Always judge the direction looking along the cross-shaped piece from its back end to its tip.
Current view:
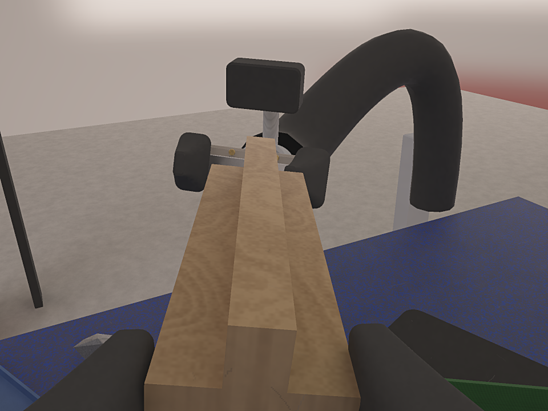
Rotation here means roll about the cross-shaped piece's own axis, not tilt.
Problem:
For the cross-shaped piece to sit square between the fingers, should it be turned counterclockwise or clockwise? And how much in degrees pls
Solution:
Counterclockwise, 7°
